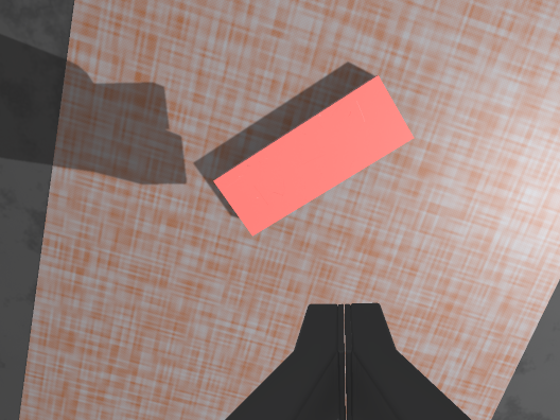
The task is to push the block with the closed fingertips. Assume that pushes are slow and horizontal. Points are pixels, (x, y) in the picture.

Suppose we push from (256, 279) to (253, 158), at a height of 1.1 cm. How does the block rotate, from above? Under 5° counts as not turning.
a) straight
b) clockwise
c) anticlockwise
b
